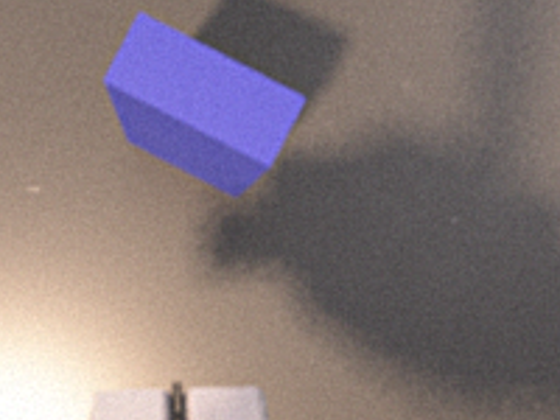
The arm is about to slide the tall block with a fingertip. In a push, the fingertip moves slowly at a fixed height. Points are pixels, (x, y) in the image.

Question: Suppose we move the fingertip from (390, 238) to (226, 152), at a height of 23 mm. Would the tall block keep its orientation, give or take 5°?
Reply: Yes.
